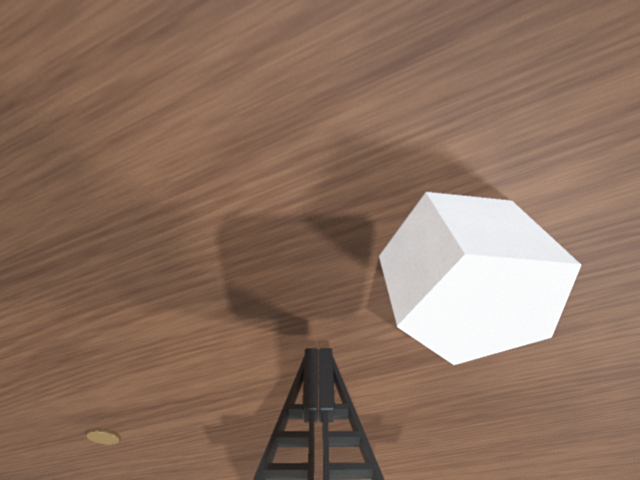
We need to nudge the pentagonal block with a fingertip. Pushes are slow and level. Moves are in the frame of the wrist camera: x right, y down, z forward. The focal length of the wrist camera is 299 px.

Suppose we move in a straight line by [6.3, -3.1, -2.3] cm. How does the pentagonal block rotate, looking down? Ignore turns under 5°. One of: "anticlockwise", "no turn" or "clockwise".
anticlockwise

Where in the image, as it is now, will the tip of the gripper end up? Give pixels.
[501, 289]
